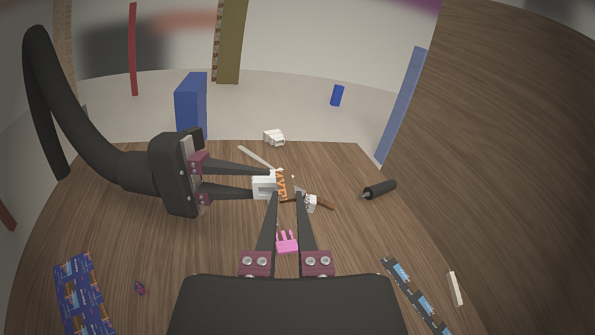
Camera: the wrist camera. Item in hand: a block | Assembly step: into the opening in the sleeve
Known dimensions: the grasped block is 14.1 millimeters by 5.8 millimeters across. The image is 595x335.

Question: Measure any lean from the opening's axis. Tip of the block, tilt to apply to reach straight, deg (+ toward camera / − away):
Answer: -21°
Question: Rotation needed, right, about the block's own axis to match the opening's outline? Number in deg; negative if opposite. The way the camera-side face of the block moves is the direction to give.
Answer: 0
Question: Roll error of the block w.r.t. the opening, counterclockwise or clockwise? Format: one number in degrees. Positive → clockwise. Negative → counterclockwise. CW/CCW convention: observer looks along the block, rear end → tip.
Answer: 0
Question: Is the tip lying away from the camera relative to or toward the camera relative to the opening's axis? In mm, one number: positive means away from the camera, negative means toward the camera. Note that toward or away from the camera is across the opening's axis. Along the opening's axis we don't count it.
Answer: -27.7
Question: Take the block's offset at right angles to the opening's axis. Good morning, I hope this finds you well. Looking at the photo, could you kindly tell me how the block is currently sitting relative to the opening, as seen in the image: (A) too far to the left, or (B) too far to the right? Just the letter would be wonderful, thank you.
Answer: B
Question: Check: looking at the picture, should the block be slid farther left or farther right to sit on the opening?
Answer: Farther left
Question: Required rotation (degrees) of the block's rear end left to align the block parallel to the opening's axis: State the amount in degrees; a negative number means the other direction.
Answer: 11
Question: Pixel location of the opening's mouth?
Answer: (266, 191)
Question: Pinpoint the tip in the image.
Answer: (282, 171)
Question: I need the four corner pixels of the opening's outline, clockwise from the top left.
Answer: (258, 187), (275, 187), (275, 195), (258, 194)
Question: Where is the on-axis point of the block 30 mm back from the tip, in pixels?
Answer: (287, 199)
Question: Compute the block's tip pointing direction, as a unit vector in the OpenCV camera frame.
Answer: [-0.17, -0.77, 0.61]
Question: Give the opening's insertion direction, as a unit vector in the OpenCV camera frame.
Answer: [-0.03, -0.48, 0.87]
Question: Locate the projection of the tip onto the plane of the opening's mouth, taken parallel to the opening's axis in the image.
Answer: (282, 169)
